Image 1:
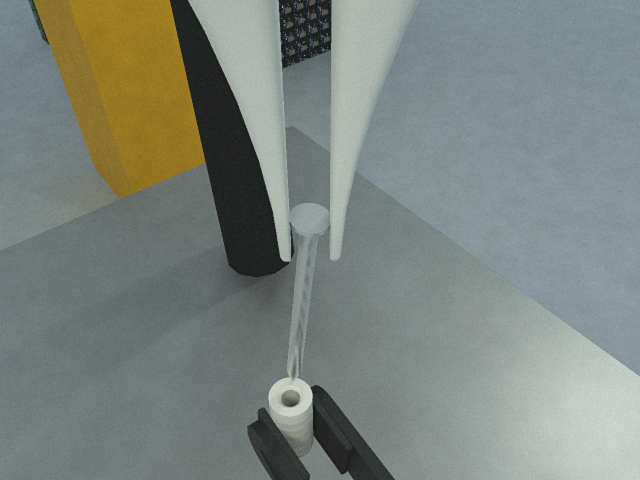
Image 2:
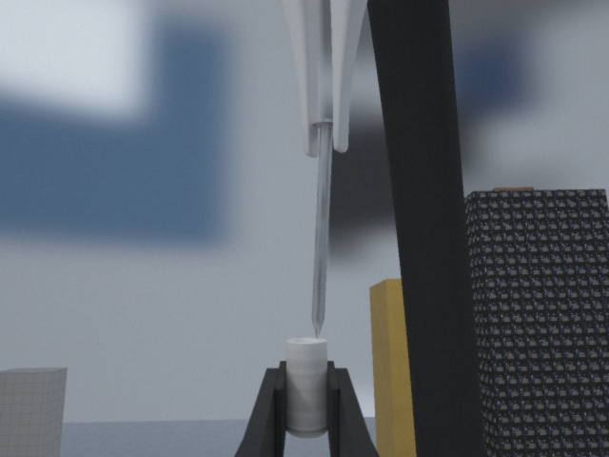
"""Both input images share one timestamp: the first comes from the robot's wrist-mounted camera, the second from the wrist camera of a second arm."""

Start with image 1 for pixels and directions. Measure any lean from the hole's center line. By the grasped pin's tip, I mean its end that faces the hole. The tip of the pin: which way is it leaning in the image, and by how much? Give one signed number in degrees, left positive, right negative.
5°
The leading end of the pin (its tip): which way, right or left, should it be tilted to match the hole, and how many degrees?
Right, 5°
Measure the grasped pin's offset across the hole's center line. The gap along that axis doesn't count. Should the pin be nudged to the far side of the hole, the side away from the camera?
No
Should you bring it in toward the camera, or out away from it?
In toward the camera
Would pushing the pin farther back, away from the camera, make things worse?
Yes
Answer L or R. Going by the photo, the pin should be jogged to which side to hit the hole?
L
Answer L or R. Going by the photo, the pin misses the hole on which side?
R
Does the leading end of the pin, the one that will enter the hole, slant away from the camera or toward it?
away
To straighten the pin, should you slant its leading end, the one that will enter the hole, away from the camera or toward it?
toward
